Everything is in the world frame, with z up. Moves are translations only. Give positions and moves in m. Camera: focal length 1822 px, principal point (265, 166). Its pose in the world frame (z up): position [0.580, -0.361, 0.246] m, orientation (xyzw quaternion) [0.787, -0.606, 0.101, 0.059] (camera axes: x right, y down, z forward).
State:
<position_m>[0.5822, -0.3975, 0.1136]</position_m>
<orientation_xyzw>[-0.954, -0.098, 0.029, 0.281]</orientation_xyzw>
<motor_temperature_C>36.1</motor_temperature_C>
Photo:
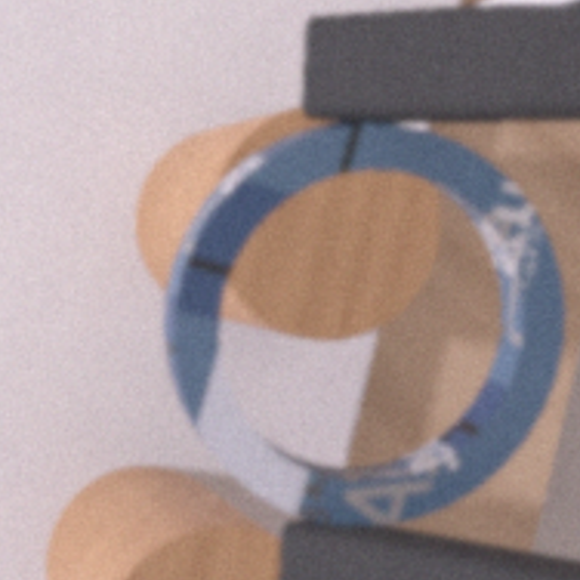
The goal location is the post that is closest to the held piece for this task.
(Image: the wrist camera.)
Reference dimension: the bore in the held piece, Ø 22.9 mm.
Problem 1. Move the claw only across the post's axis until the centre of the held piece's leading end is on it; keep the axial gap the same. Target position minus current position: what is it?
[0.0086, -0.0048, 0.0000]
